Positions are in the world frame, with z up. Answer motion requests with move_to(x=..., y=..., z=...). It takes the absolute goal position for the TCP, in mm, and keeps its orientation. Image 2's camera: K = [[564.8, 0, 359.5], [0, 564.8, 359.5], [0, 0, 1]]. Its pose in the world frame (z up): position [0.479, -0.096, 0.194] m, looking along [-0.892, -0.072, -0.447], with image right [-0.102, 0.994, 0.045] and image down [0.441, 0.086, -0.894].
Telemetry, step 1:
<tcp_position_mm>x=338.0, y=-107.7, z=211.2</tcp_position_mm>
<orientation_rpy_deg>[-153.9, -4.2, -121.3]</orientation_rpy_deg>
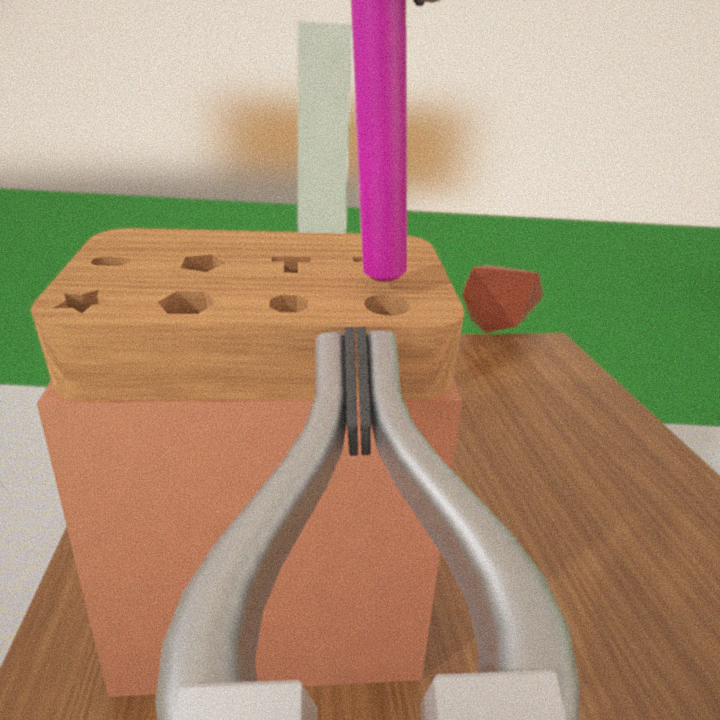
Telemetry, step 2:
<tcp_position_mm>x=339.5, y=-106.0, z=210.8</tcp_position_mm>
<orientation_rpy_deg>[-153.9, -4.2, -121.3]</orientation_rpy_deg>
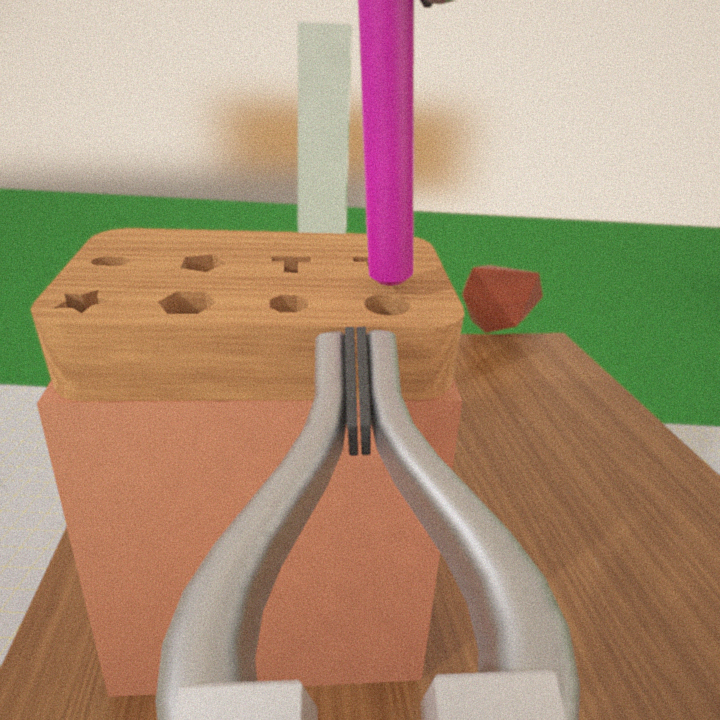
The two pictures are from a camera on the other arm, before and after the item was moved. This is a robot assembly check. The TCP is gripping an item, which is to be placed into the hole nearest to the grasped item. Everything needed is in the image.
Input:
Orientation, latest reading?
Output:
[-153.9, -4.2, -121.3]
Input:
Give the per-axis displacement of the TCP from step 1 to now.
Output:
x=1.5, y=1.7, z=-0.4
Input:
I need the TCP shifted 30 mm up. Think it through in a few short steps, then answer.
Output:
Now at x=339.5, y=-106.0, z=210.8
Move by x=0.0, y=0.0, z=30.0
x: 339.5 + 0.0 = 339.5
y: -106.0 + 0.0 = -106.0
z: 210.8 + 30.0 = 240.8
So: move_to(x=339.5, y=-106.0, z=240.8)
